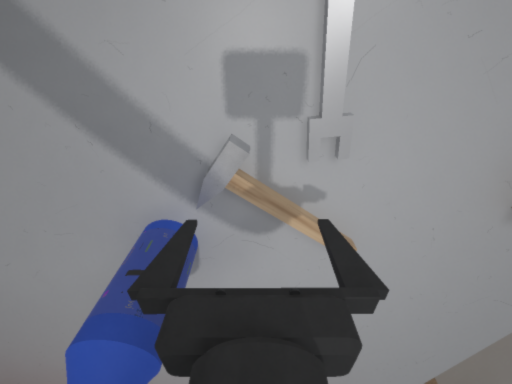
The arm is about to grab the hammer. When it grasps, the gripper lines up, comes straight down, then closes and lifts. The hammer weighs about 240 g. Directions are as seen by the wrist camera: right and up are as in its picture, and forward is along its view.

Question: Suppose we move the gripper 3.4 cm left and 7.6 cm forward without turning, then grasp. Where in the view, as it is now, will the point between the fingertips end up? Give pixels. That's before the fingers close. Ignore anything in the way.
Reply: [225, 212]

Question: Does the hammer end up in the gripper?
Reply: No

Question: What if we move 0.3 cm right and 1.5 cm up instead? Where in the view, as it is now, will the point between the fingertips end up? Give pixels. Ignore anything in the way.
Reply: [261, 200]

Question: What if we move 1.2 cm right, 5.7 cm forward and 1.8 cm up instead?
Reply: [268, 195]
